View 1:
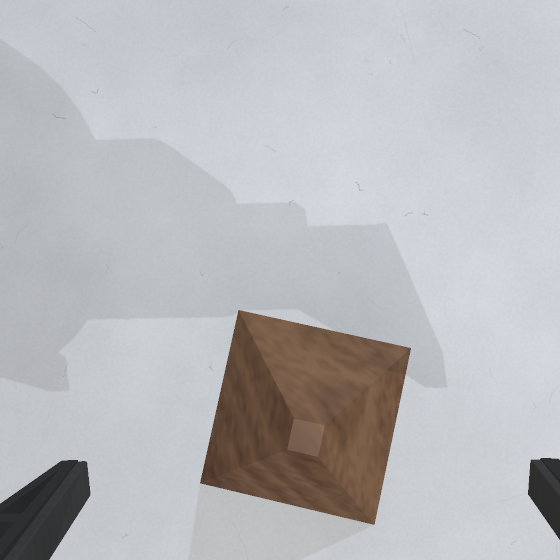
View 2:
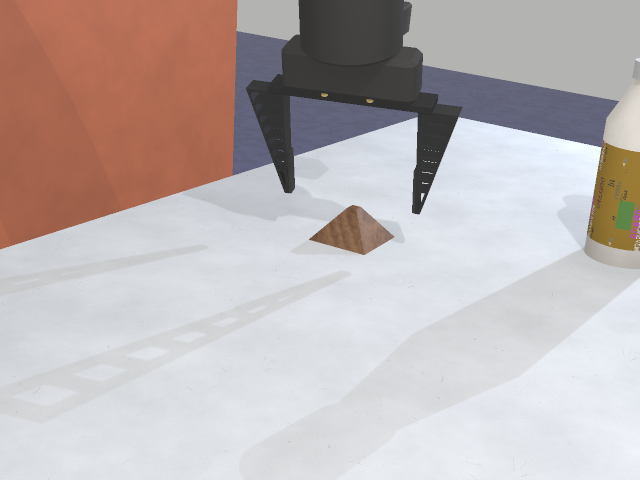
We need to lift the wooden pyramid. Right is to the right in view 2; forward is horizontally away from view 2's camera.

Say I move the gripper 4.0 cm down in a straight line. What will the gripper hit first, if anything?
The table
